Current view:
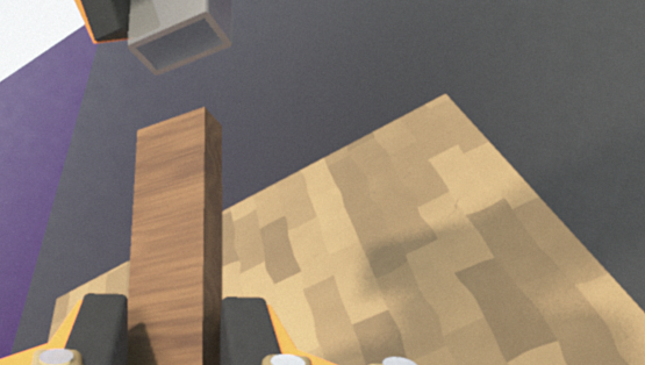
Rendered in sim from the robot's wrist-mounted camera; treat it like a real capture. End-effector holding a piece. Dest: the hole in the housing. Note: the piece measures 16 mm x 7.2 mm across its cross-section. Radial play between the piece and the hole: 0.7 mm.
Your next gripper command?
It's lined up and straight, so guide it straight in.
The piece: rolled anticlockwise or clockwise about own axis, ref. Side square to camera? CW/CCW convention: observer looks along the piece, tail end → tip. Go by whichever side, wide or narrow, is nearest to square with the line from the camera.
anticlockwise
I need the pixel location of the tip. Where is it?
(179, 128)
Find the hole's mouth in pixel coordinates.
(179, 45)
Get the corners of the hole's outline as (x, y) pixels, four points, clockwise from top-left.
(135, 47), (204, 18), (223, 43), (157, 70)
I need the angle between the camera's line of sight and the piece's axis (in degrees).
55.2
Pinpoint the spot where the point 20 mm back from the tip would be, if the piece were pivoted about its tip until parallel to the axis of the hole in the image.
(177, 215)
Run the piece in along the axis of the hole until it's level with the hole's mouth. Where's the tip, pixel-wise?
(181, 45)
